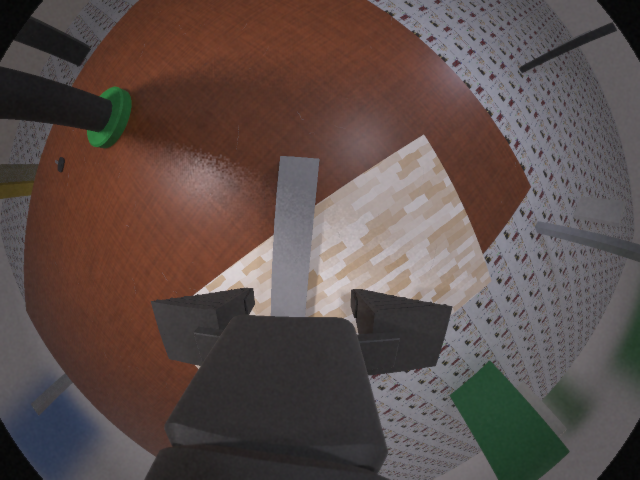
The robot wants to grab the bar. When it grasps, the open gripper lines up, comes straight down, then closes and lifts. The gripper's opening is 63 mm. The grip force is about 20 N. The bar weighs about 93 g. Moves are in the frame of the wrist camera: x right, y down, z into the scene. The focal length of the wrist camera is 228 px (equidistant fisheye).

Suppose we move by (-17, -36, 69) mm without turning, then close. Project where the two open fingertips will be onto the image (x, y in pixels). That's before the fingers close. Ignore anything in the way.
(256, 241) and (322, 241)

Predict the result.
The fingers miss it, and close on air.
